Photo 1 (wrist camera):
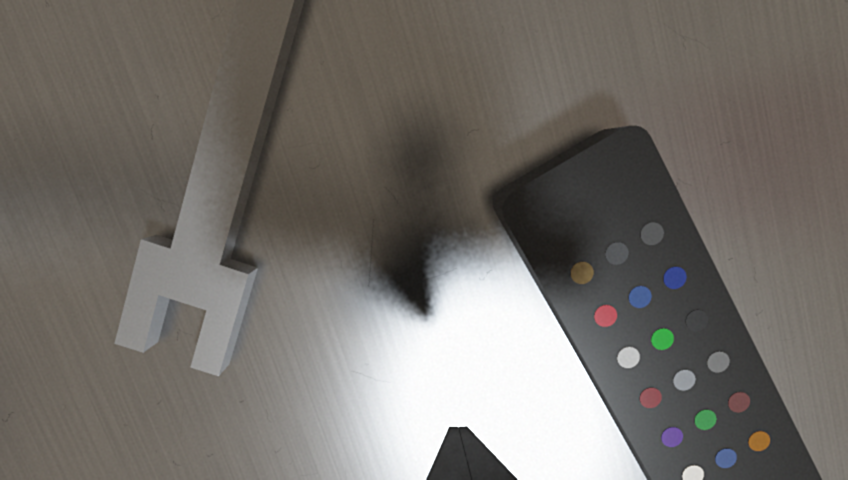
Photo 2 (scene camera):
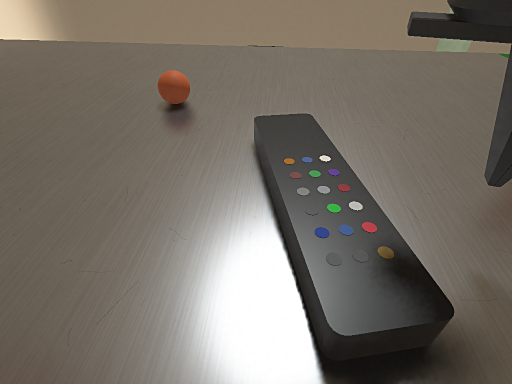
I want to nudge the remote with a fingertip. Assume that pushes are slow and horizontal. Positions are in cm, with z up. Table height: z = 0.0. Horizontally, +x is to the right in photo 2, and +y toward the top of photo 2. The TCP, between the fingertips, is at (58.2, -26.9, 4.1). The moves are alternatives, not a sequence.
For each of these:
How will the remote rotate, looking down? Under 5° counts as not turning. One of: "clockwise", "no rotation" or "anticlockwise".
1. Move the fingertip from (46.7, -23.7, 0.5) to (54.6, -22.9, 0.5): clockwise
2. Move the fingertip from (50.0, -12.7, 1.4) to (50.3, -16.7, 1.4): no rotation
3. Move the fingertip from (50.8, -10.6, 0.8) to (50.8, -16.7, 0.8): no rotation
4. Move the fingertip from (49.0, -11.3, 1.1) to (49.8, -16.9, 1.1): no rotation
